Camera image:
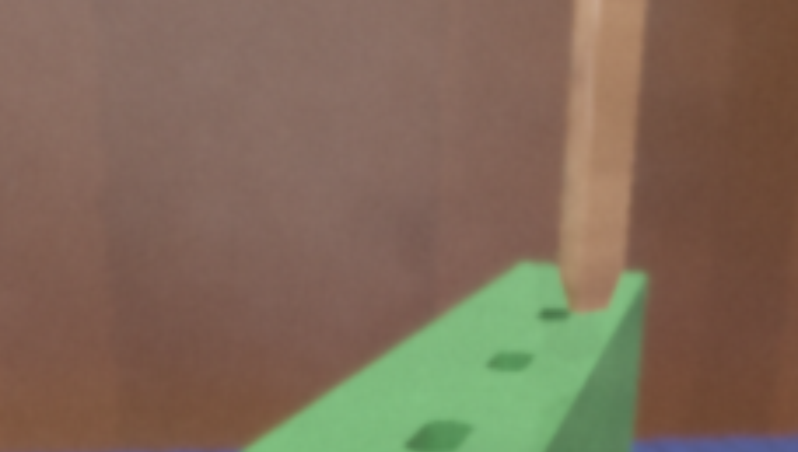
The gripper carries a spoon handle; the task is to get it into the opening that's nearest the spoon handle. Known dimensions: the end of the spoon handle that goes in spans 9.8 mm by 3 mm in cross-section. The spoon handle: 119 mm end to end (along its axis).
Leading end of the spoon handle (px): (588, 309)
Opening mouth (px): (510, 361)
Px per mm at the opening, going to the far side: 1.9
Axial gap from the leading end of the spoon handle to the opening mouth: 6.9 mm
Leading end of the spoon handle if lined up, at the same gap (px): (513, 296)
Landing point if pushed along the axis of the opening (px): (584, 376)
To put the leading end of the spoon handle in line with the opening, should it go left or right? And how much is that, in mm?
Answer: 7.9 mm left
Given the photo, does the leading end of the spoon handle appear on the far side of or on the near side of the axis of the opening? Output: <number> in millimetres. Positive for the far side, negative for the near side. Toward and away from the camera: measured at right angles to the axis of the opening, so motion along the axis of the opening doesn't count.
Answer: -5.5
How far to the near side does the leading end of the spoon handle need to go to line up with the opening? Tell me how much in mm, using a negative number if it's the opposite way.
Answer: -5.5
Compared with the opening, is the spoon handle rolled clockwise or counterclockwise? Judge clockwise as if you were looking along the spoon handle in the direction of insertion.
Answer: Clockwise
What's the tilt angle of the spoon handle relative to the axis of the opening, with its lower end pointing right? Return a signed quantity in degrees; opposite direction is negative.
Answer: 0
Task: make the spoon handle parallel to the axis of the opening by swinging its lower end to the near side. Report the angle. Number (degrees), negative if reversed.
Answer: 0
